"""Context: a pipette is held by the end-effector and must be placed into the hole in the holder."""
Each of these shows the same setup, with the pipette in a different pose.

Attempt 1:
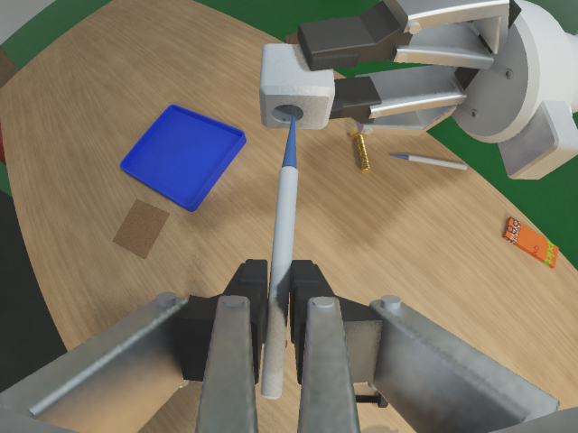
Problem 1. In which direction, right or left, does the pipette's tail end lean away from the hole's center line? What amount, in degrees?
Left, 4.0 degrees
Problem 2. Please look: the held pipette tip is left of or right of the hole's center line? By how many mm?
Right, 2.3 mm
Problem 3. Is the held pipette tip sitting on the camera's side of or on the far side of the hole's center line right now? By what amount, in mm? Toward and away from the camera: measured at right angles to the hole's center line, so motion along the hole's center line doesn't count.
Far side, 0.9 mm
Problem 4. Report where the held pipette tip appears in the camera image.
(293, 116)

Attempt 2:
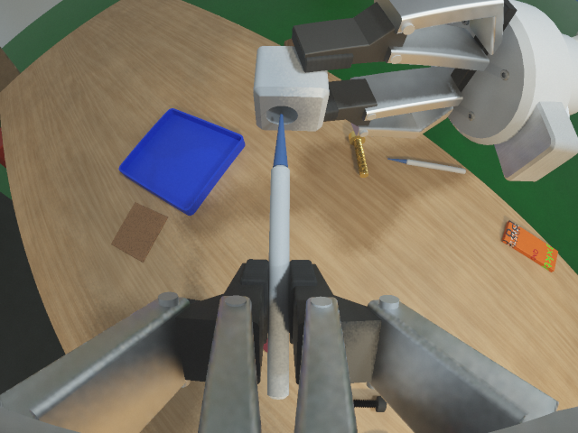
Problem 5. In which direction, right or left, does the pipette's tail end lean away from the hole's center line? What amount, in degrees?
Right, 0.1 degrees
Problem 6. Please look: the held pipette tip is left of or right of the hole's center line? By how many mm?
Left, 0.1 mm
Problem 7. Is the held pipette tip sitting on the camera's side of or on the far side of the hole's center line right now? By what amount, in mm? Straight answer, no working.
Camera's side, 0.7 mm
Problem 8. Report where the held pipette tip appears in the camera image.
(281, 114)

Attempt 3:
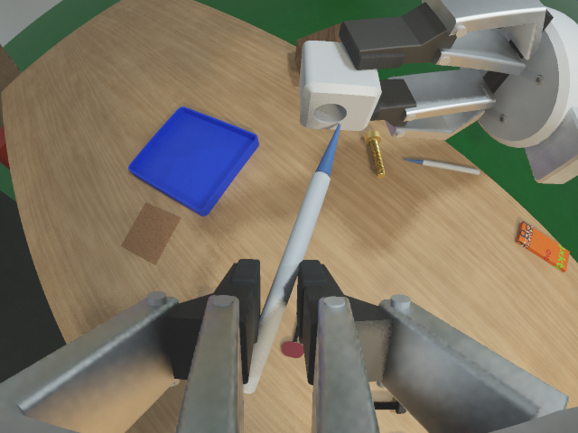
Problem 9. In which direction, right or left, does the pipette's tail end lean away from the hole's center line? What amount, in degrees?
Left, 18.8 degrees
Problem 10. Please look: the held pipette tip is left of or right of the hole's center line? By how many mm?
Right, 3.1 mm
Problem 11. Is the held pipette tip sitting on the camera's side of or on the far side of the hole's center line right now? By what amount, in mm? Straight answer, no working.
Far side, 5.8 mm
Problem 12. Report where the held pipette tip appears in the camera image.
(339, 124)

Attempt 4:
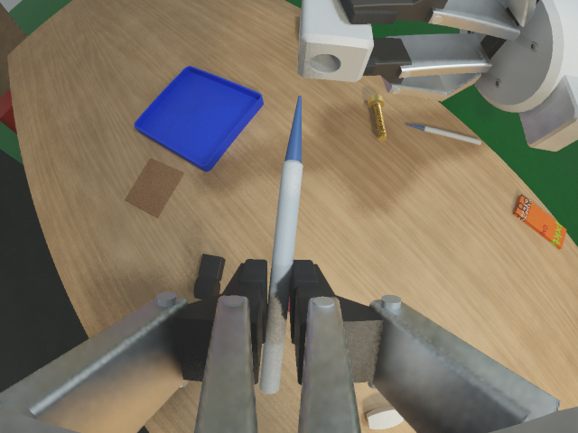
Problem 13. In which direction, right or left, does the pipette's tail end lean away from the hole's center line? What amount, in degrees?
Left, 3.8 degrees
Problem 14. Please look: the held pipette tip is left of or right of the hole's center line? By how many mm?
Left, 8.8 mm
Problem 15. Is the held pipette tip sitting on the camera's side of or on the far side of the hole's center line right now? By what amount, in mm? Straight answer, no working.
Camera's side, 8.9 mm
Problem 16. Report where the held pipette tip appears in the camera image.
(299, 96)

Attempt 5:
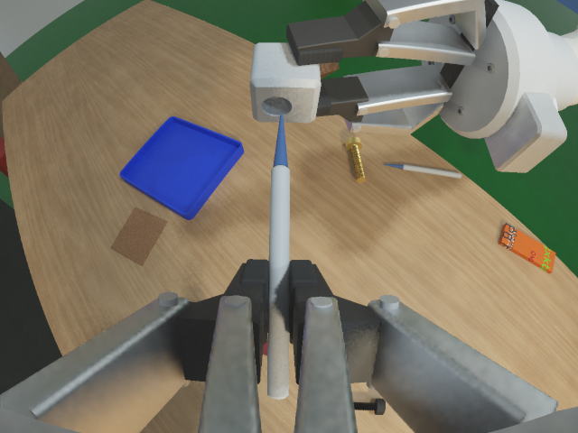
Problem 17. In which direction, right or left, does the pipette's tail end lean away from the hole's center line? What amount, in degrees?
Right, 0.1 degrees
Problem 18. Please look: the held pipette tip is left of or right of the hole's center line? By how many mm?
Right, 2.0 mm
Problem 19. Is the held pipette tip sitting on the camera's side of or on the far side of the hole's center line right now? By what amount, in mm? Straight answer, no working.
Camera's side, 4.2 mm
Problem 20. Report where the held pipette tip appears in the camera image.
(281, 114)

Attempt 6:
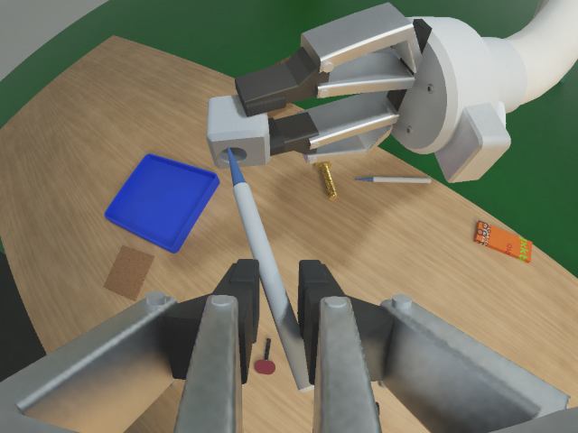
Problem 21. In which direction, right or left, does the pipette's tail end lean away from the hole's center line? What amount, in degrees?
Right, 10.8 degrees
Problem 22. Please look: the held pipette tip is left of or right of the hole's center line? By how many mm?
Left, 2.1 mm
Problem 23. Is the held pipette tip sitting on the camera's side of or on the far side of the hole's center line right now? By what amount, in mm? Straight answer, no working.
Camera's side, 9.0 mm
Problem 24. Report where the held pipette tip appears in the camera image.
(228, 147)

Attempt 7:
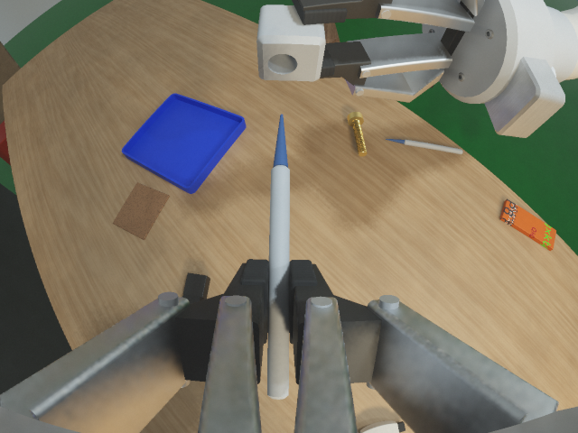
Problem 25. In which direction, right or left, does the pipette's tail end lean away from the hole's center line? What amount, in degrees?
0.0 degrees
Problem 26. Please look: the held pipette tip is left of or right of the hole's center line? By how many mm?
Right, 0.1 mm
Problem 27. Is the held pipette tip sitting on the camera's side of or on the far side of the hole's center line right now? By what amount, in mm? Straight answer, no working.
Far side, 2.6 mm
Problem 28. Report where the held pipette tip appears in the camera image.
(281, 114)

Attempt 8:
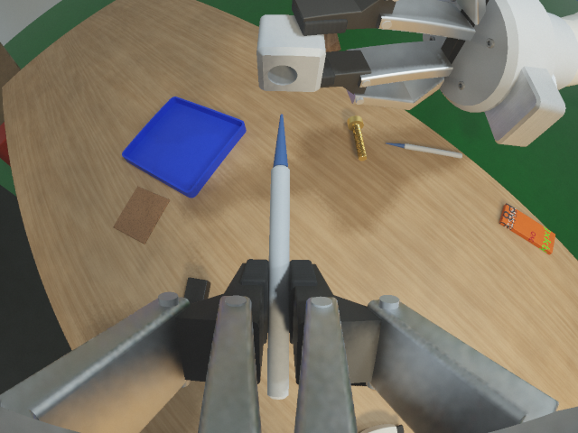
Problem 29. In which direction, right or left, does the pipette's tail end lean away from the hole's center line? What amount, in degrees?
0.0 degrees
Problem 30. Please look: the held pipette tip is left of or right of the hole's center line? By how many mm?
0.0 mm
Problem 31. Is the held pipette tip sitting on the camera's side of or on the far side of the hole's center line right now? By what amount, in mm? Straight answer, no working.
0.0 mm
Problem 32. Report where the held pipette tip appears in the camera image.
(281, 114)
